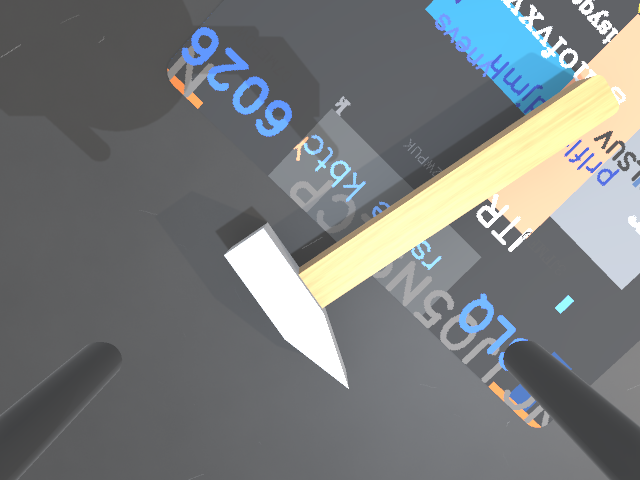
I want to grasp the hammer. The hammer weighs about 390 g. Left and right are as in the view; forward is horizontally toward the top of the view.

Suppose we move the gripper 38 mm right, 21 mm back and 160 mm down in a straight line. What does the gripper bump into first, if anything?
The hammer
